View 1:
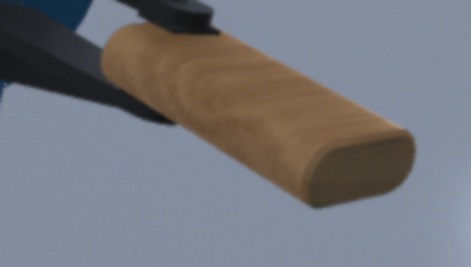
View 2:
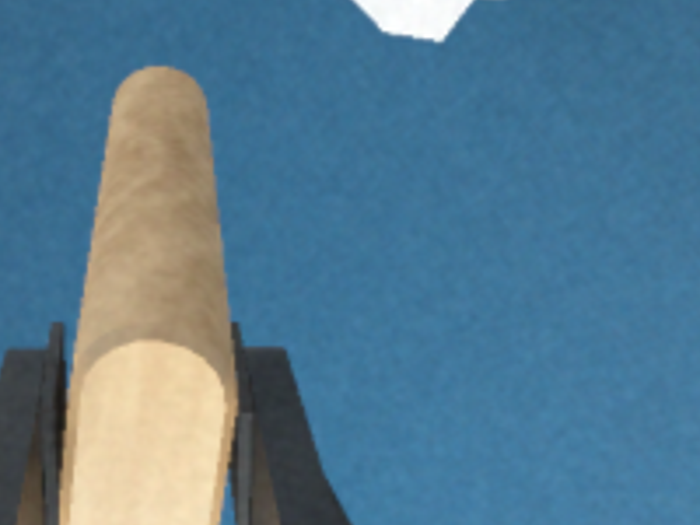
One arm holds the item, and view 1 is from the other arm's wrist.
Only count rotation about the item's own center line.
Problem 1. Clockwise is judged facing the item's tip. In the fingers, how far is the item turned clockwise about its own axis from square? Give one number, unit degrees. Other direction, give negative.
-6
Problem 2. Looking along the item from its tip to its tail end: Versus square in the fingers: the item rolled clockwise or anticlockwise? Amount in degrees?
6° anticlockwise
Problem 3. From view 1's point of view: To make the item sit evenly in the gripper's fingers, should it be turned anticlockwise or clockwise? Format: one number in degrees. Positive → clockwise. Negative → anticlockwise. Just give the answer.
6
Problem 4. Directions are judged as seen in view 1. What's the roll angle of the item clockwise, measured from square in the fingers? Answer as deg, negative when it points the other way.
-6
